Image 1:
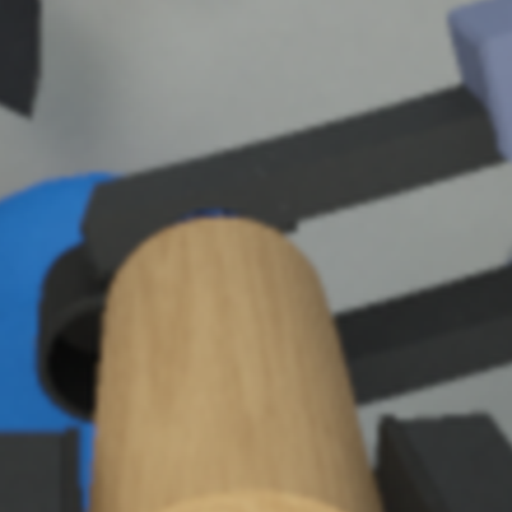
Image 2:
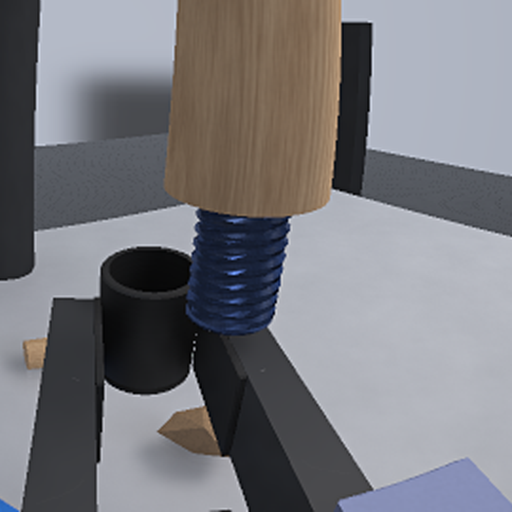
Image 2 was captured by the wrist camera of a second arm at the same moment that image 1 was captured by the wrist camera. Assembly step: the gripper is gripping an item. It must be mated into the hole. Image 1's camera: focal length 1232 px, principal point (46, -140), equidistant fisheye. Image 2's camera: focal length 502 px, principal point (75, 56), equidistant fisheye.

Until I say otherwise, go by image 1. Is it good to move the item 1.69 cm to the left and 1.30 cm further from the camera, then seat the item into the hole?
Not yet. Swing the item's back end 4.6 degrees to the right, pivoting on its tip. Then make that move, and slide it straight in.
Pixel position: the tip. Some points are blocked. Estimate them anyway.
(211, 260)
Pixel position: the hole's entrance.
(108, 363)
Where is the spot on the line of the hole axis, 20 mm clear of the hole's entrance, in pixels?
(113, 427)
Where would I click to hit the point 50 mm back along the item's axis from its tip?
(225, 421)
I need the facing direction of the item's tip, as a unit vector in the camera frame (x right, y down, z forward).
[0.10, -0.01, 0.99]
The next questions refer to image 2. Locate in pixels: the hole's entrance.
(152, 269)
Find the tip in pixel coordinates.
(229, 313)
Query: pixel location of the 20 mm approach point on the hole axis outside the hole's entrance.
(158, 177)
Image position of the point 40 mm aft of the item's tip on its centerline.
(256, 83)
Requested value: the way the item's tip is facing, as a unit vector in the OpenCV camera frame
[-0.04, 1.00, 0.04]
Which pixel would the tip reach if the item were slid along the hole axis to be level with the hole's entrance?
(228, 317)
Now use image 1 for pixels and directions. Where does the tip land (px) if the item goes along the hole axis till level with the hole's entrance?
(210, 258)
